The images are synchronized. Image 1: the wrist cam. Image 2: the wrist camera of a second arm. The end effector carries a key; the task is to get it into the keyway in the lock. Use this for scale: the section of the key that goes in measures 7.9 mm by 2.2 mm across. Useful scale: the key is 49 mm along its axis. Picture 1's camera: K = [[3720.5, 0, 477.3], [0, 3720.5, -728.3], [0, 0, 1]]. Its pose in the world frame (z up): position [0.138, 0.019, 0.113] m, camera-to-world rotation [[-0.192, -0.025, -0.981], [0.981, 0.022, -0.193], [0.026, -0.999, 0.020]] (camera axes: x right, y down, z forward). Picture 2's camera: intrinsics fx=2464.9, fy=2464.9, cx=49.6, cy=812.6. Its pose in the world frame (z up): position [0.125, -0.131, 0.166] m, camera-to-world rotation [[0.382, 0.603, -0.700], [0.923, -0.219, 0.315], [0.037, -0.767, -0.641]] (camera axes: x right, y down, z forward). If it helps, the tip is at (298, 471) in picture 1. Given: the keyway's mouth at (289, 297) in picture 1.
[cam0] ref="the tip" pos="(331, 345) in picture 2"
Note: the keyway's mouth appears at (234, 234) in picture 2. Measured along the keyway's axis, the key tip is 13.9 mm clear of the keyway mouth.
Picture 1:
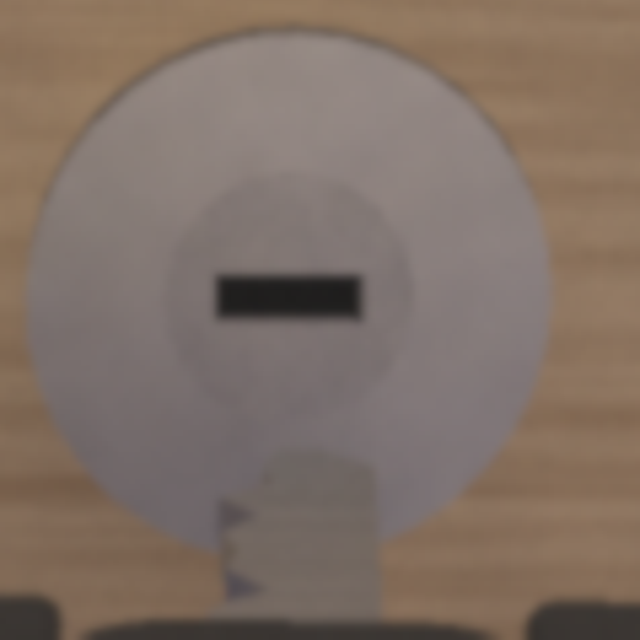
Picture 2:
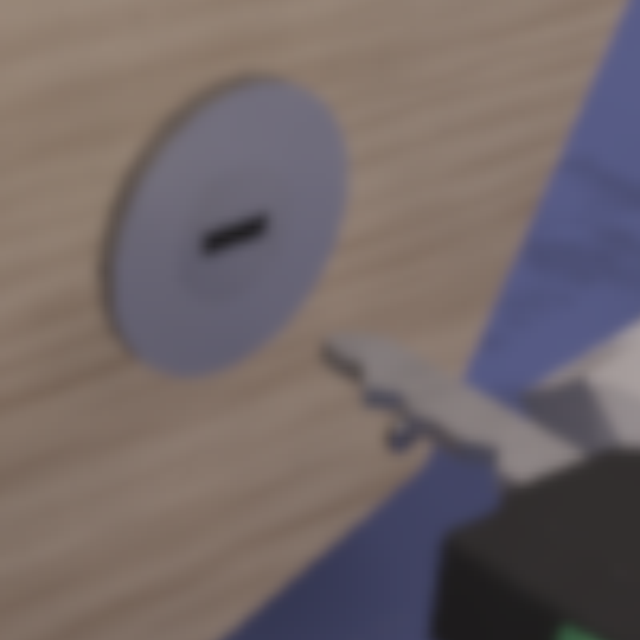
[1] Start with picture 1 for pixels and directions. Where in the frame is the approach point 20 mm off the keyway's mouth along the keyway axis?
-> (298, 399)

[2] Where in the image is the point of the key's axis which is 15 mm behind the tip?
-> (296, 558)

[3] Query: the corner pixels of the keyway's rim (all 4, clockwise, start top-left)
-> (216, 273), (364, 274), (363, 321), (214, 320)

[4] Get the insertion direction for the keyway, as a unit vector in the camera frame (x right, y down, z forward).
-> [-0.07, 0.02, 1.00]

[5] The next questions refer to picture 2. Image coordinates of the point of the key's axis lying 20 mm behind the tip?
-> (481, 437)

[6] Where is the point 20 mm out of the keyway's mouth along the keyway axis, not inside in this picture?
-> (381, 320)

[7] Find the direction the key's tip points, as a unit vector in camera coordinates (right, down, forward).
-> [-0.59, -0.52, 0.62]

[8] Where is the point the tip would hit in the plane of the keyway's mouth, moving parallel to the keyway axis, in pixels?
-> (232, 285)

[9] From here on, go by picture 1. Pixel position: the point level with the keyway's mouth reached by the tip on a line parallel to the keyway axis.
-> (292, 395)

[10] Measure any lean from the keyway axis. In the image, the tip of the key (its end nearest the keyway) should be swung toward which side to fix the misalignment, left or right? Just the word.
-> left

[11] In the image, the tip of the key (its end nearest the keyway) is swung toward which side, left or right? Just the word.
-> right

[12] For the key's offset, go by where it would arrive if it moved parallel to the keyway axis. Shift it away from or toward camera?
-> Toward

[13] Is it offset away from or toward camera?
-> Away

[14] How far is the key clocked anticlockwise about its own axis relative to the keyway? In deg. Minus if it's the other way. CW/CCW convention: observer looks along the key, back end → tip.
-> 0

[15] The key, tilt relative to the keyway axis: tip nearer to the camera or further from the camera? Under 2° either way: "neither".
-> neither
